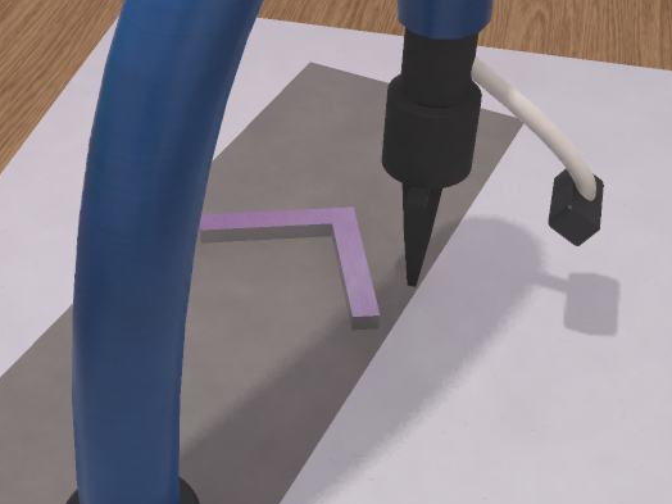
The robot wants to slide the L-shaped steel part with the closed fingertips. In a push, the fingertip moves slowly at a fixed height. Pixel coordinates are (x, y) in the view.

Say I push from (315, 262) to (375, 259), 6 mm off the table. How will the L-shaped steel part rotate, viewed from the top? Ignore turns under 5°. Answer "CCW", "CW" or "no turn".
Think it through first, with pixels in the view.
In the view, it goes mostly right.
The center of mass is at (312, 247).
The push's line passes below the center of mass.
Pushing right, below the center of mass, turns it counterclockwise.
Answer: CCW
